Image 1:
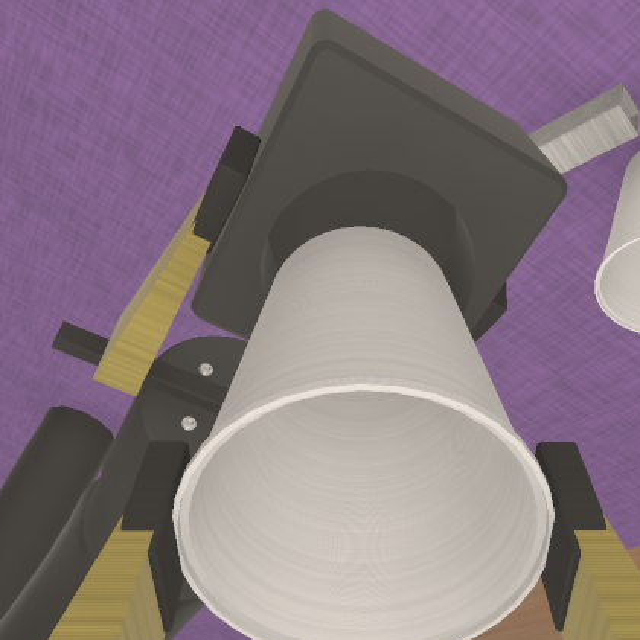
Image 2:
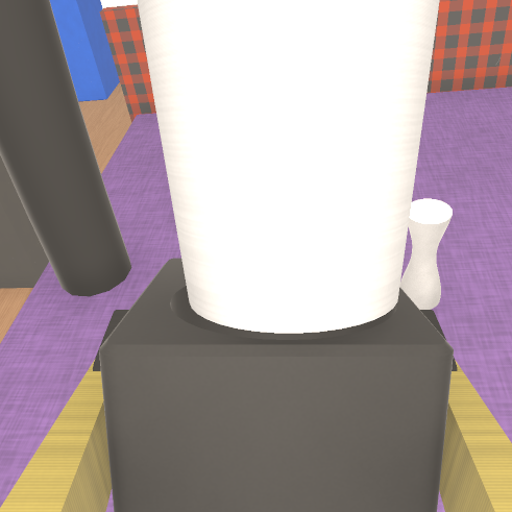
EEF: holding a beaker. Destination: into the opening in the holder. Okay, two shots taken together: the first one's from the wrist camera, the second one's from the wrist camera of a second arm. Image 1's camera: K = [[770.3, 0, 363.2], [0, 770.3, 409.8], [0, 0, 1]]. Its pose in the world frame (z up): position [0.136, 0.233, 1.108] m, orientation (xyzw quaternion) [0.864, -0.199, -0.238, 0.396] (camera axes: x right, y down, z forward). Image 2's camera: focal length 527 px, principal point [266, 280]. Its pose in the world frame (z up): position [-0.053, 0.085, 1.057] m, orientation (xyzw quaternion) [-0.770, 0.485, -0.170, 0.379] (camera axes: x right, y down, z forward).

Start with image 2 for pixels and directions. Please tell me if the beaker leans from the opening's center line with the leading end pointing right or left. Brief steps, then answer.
Leading end at [292, 292]
50 mm back along its center line: [288, 60]
If it were straight, that would be at [295, 61]
The difference has a component of 7.5 px left
At about 4.87 px/mm, that's 7.5 / 4.87 = 1.5 mm
Its tail end leans asin(1.5 / 50) = 2° that way, so its leading end points right
Answer: right
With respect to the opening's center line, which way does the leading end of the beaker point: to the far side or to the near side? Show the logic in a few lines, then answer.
If it were straight, the beaker would be seen about 73° from end-on
It's seen about 71° from end-on
Its tail end leans 73 - 71 = 2° to the near side, so its leading end points to the far side
Answer: far side
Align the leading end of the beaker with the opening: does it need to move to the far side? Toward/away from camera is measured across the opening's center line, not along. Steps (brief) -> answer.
Image 2: leading end at [292, 292], opening at [282, 297]
Image 1: leading end at [360, 314], opening at [368, 277]
Let g be the gap along the axis, d the offset away from image 2's camera, and s the offset to the right in image 2
s ≈ 2.3 mm
In image 2 it looks 1.2 mm out along the axis: 0.95 g + 0.3 d = 1.2
In image 1 it looks 8.9 mm out along the axis: 0.42 g - 0.71 d + 0.57 s = 8.9
Solving: g = 3.9 mm, d = -8.4 mm
Answer: yes
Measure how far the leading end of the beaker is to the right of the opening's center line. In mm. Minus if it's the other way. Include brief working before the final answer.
Leading end at [292, 292], opening at [282, 297]
Gap along the axis ≈ 3.9 mm
Pushed straight in, it lands at [292, 308]
Its miss has a component of 9.7 px right
Scale that way ≈ 4.13 px/mm
Offset = 9.7 / 4.13 = 2.3 mm
Answer: 2.3
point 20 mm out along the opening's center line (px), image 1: [373, 313]
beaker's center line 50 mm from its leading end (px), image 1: [361, 426]
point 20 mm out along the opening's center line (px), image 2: [283, 218]
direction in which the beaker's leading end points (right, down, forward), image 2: [0.03, 0.95, 0.30]
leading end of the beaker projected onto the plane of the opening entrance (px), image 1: [359, 307]
